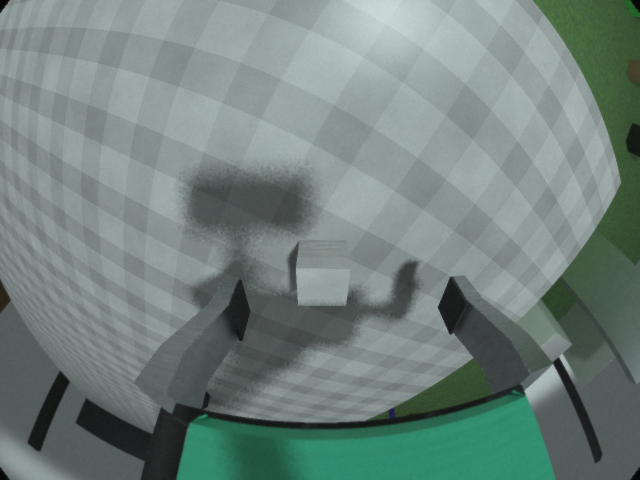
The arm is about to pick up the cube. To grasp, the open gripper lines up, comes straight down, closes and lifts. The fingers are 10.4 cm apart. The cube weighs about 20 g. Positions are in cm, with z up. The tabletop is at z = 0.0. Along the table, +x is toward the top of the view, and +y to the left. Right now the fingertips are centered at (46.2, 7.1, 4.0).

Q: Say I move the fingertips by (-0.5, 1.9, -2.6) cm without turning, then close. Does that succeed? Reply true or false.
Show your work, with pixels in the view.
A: Open fingertips: (229, 271) and (398, 271)
Their height above the table: 1.4 cm
Way in: clear.
The fingers overlap it by 1.4 cm from their tips.
Width at the pads: 2.7 cm
Once gripped, the pads press on it head-on.
Weight: about 20 g
Center of mass: (322, 272), 0.0 cm horizontally from the middle of where it's gripped
The pads can hold that.
Answer: true
